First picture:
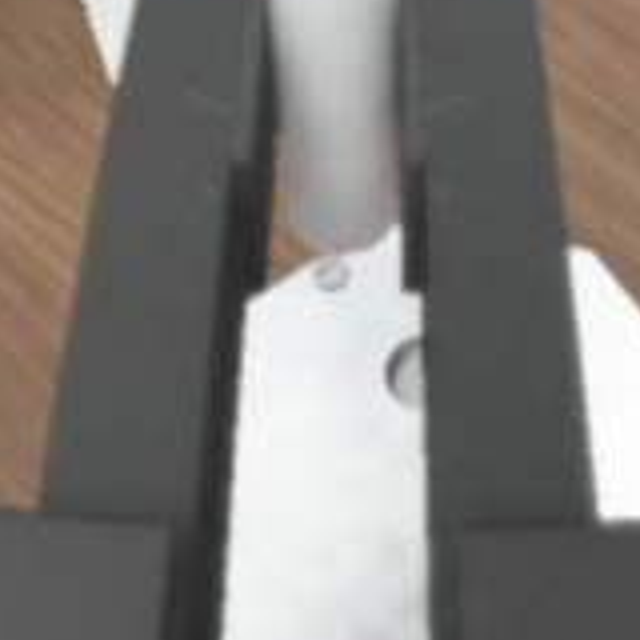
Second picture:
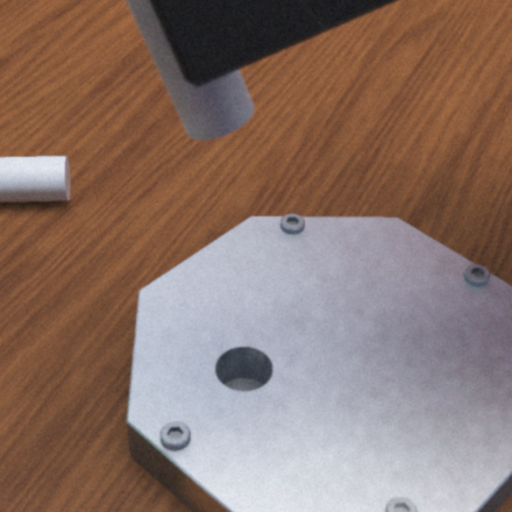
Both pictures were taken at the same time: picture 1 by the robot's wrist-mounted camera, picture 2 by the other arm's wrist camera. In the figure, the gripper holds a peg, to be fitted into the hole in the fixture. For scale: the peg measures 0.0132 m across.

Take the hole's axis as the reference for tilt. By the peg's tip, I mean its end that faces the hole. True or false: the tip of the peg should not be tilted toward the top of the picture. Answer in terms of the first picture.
False
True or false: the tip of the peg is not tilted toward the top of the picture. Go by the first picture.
True
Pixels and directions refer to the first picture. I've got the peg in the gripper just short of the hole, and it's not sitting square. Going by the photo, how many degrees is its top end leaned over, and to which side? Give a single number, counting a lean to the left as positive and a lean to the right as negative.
-9°
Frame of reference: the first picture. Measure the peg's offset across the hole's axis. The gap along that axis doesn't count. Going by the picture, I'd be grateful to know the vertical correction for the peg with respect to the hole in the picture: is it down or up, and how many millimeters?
Down, 6 mm
